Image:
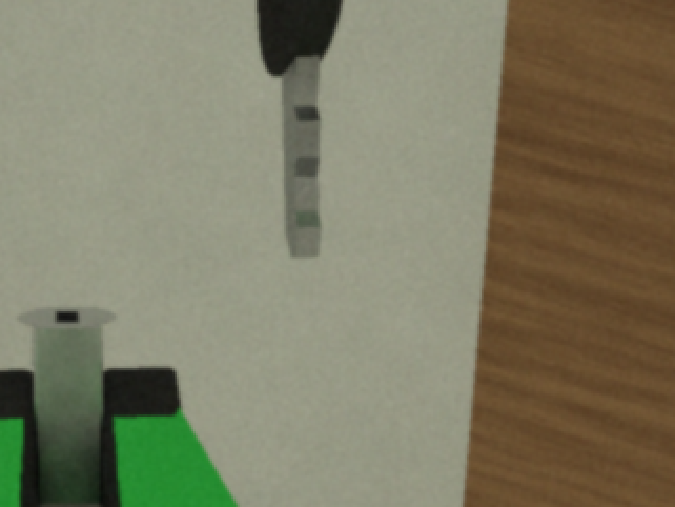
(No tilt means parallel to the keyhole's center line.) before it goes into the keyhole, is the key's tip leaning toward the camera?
yes
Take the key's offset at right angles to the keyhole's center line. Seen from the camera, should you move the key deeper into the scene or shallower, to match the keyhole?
Deeper
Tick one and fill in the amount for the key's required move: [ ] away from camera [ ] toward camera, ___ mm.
Away from camera, 8.1 mm
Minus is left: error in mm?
28.3 mm
